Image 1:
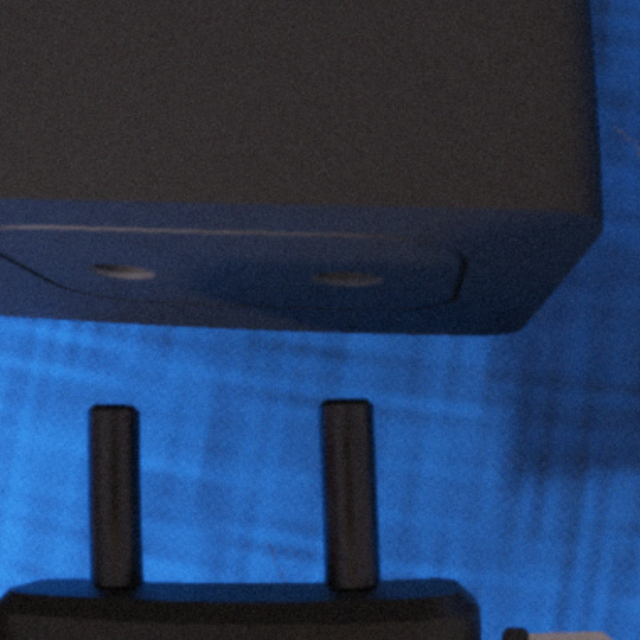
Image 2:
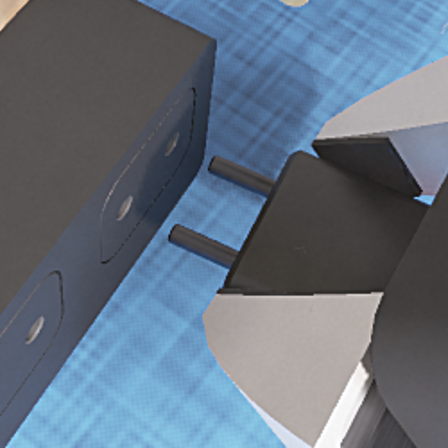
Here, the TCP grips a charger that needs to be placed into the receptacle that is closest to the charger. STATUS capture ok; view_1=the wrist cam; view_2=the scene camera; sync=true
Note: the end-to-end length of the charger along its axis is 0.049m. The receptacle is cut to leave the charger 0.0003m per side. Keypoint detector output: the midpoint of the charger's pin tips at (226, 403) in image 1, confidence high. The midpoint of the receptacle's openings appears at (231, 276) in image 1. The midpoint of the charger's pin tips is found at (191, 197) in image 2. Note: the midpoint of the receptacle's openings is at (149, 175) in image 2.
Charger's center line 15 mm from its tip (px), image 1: (232, 589)
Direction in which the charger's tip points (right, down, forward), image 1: [-0.04, -0.95, 0.31]
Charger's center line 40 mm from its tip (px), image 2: (367, 274)
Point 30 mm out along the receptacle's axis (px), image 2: (272, 241)
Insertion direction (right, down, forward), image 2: [-0.87, -0.43, 0.25]
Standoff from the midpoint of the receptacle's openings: 10.5 mm
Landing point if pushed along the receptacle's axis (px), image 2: (149, 174)
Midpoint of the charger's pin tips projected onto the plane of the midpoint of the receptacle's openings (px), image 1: (234, 276)

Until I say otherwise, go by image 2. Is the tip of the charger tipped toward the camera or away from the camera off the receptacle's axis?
Toward

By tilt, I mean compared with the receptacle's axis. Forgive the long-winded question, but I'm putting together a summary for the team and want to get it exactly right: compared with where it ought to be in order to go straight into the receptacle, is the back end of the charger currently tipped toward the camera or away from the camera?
Away

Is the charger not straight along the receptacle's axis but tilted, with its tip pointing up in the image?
No

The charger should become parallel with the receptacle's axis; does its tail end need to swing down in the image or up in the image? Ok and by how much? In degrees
Down, 4.2°

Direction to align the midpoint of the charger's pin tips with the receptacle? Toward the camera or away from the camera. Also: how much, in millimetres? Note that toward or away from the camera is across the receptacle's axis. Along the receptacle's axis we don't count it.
Toward, 0.2 mm

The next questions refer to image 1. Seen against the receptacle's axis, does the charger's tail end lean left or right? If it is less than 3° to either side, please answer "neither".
Right

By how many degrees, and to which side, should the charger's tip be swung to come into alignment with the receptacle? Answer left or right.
4.4 degrees, right
